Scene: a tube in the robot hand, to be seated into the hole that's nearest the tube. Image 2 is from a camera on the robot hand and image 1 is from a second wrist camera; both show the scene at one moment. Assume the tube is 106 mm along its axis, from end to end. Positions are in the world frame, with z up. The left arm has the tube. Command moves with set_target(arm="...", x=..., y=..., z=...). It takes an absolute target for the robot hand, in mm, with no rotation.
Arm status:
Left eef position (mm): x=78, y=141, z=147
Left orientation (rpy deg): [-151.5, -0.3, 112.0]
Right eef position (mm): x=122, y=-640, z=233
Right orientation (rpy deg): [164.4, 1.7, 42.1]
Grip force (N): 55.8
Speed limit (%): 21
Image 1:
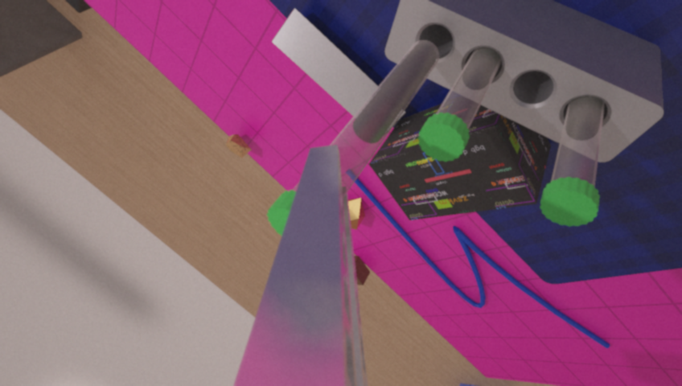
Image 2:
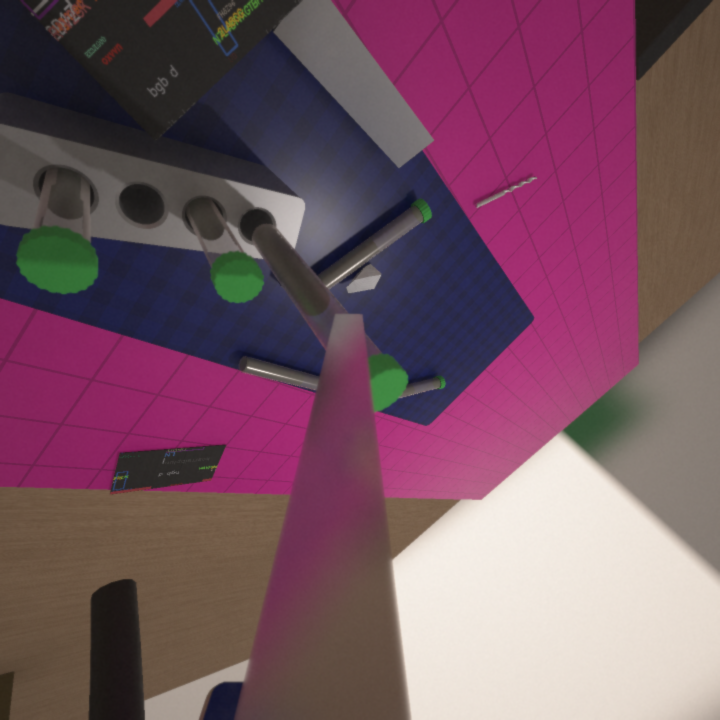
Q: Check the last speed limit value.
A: 21%
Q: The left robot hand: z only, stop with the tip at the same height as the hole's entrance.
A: set_target(arm="left", x=78, y=141, z=135)
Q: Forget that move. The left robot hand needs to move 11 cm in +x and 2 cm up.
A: set_target(arm="left", x=188, y=141, z=167)
